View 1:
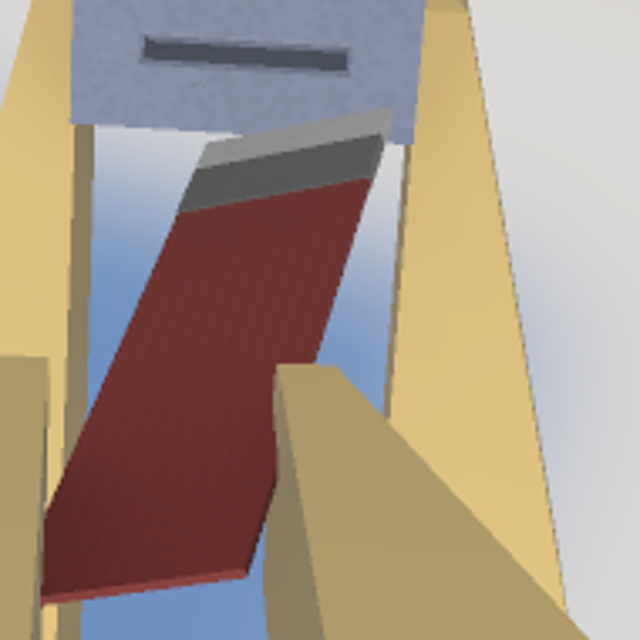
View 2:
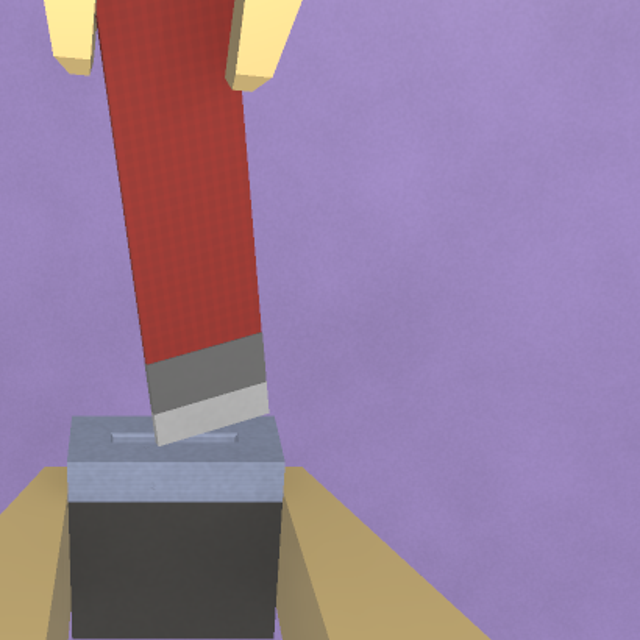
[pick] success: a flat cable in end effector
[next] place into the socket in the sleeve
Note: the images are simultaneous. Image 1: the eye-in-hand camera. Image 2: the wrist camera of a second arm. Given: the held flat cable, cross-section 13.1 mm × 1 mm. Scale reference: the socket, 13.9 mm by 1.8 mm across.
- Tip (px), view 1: (298, 131)
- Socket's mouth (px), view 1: (245, 54)
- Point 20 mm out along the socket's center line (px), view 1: (227, 166)
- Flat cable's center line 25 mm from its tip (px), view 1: (228, 315)
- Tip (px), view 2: (212, 427)
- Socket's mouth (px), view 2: (174, 438)
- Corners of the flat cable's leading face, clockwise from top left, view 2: (155, 442), (265, 409), (269, 413), (158, 446)
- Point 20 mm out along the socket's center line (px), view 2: (177, 269)
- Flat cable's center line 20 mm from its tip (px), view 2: (194, 259)
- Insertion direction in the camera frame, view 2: [0.00, 0.89, 0.46]
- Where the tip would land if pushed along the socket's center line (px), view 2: (212, 454)
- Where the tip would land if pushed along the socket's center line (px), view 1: (300, 113)
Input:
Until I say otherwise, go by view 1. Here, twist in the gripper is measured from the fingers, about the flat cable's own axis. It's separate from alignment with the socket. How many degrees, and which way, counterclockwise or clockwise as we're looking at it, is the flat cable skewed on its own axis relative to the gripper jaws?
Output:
20 degrees counterclockwise
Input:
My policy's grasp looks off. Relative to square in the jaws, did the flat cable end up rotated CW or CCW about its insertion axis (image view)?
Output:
CCW
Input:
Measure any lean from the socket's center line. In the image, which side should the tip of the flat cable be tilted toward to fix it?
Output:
Left
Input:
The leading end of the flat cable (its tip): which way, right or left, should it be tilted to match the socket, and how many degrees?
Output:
Left, 7°
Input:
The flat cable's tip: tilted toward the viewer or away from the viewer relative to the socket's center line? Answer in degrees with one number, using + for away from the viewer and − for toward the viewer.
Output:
-6
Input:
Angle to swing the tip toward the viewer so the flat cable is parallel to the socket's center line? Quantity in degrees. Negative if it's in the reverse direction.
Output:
-6
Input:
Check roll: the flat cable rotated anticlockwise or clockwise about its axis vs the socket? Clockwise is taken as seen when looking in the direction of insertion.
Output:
Anticlockwise
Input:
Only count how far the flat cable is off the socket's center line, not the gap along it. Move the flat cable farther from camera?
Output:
No
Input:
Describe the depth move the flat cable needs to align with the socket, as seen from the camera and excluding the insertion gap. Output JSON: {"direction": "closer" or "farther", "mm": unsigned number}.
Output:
{"direction": "closer", "mm": 3.8}
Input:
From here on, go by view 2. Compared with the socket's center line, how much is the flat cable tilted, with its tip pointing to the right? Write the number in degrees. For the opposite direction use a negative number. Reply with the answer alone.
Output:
7
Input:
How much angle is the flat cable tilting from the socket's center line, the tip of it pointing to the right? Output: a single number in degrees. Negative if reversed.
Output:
7
